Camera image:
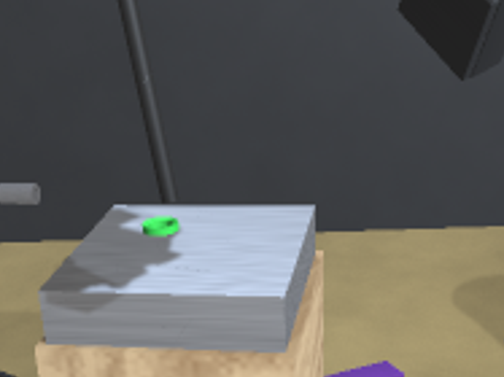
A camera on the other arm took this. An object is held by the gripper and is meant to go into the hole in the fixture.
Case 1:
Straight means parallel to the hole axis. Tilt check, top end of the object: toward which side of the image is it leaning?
Left
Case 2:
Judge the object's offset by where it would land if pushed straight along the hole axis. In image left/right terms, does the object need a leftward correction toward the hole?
Yes
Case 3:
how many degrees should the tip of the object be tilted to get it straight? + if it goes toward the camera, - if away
-8°
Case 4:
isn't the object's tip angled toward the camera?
yes
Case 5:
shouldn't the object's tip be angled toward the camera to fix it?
no
